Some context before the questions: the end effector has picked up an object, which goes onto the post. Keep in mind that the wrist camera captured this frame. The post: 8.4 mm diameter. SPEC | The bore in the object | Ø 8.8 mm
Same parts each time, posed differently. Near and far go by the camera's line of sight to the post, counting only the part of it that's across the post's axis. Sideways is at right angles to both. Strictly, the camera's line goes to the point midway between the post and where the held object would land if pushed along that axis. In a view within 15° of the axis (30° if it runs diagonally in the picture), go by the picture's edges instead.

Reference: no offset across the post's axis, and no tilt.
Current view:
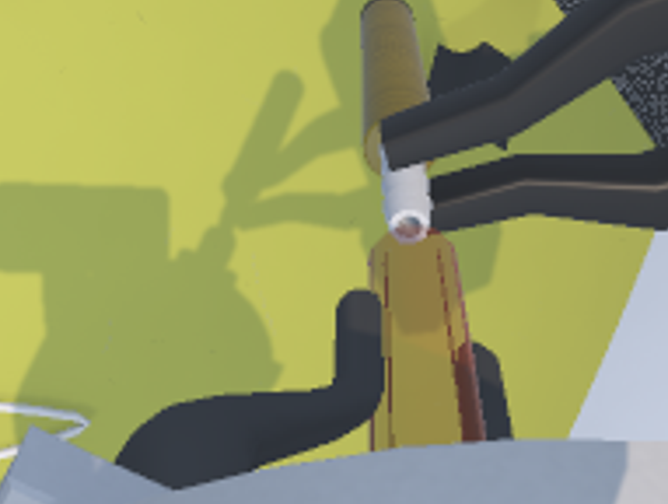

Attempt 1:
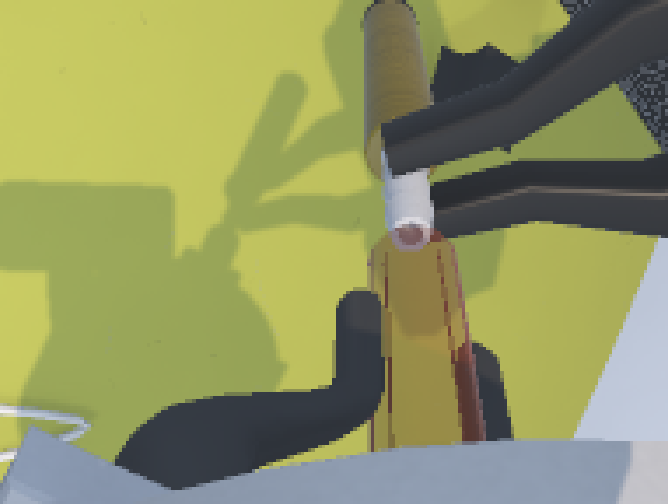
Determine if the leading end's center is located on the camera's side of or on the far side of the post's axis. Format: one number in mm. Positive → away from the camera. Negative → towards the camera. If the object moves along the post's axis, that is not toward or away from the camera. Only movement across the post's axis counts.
0.1
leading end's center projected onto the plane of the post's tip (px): [410, 234]
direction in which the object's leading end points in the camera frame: [0.07, -0.41, 0.91]

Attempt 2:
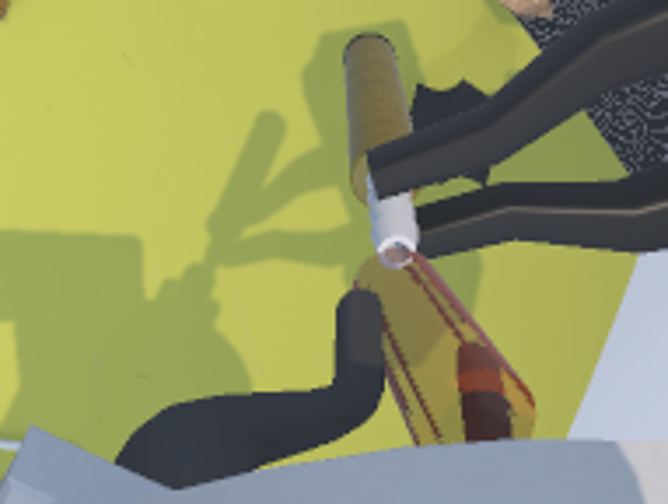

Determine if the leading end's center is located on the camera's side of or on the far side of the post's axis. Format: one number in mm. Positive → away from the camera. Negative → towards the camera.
-1.6
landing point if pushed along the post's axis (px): [389, 245]
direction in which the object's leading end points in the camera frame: [-0.08, -0.14, 0.99]

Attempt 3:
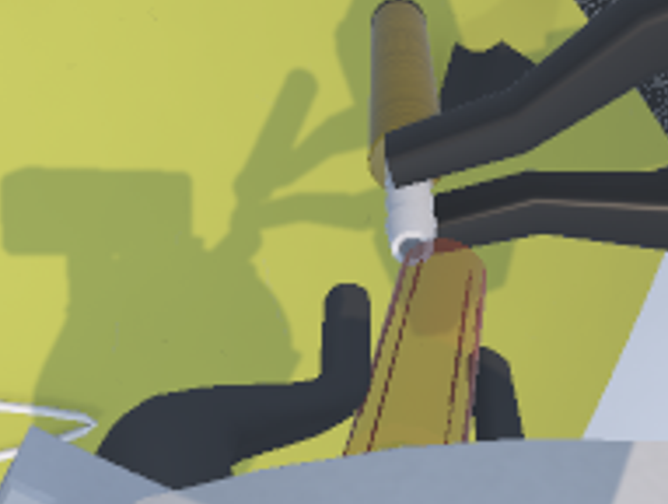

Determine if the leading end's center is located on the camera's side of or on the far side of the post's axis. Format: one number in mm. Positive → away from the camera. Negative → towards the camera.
2.9
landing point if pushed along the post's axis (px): [441, 261]
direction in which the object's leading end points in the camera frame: [0.25, -0.32, 0.91]

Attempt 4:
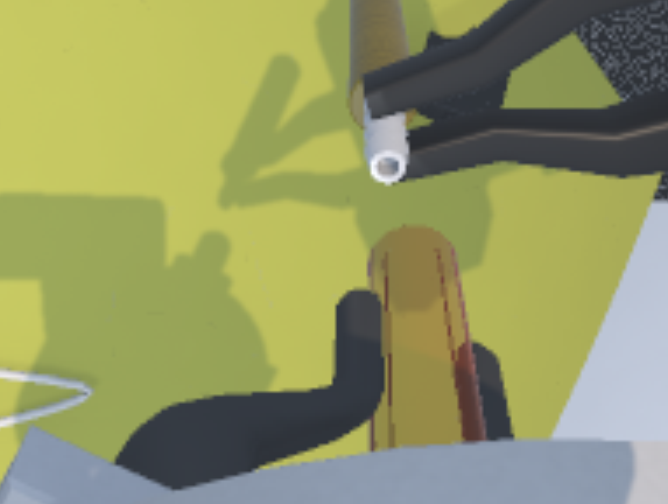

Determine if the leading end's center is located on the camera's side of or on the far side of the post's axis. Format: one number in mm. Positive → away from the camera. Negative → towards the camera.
1.9
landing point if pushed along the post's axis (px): [403, 175]
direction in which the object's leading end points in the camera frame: [0.07, -0.40, 0.91]

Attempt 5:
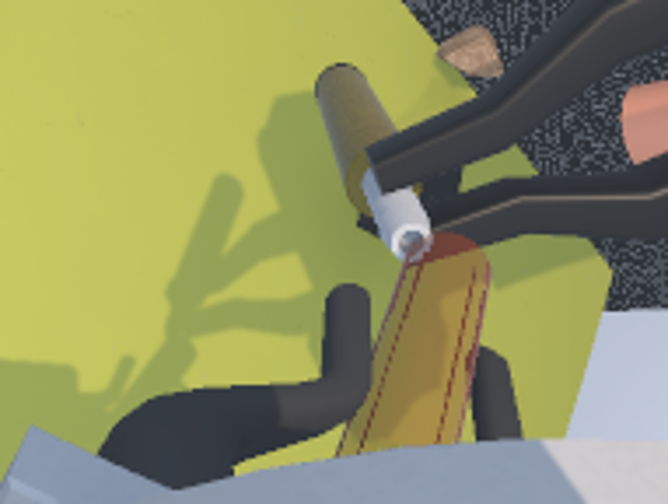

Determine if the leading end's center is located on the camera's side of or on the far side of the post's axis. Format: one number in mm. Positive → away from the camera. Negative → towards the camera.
4.7
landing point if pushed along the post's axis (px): [441, 258]
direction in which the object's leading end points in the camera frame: [0.30, -0.39, 0.87]

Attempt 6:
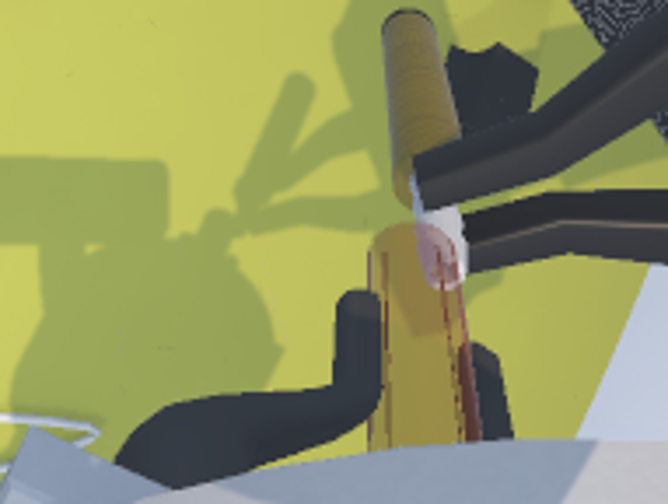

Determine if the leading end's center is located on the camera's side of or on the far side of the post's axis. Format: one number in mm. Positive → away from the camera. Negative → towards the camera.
-5.5
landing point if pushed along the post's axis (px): [410, 248]
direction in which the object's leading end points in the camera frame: [0.07, -0.45, 0.89]

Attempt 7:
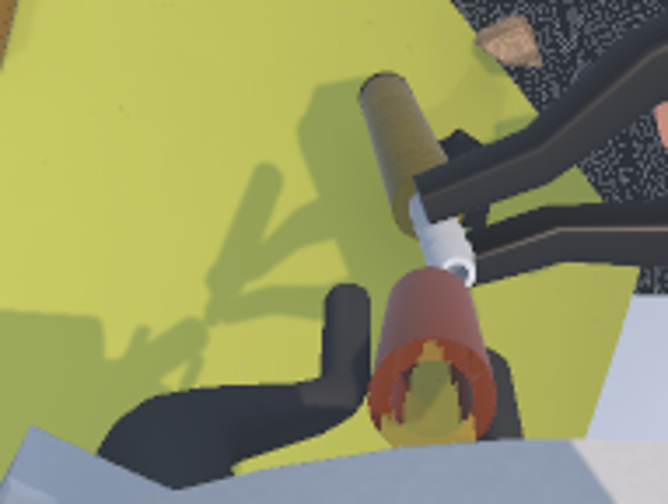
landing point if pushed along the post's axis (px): [422, 285]
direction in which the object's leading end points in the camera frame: [0.16, 0.00, 0.99]
